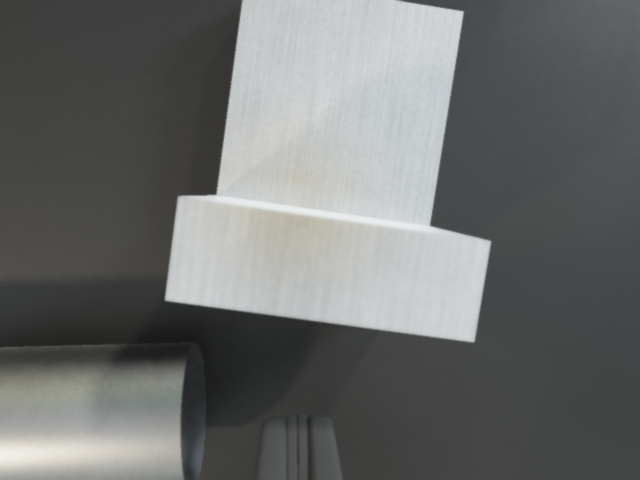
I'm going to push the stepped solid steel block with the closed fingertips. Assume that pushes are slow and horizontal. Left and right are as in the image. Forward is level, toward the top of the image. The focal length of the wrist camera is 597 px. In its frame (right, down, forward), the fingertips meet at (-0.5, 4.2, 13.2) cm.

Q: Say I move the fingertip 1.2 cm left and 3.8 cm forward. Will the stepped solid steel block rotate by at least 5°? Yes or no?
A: Yes
